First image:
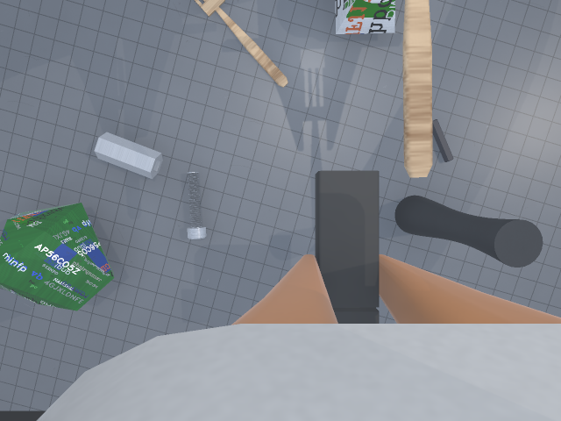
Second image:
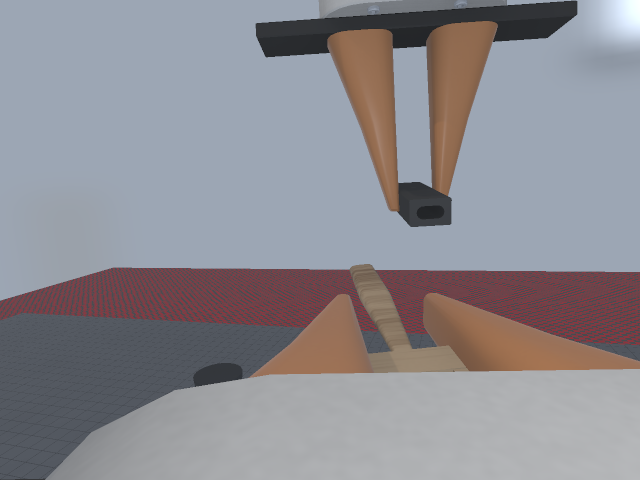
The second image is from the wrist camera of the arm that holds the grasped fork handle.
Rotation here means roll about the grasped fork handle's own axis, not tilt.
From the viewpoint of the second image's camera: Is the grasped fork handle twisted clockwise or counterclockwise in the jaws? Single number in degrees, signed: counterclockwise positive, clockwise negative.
+5
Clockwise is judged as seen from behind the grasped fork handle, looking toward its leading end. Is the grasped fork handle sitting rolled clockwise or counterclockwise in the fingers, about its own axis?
Counterclockwise
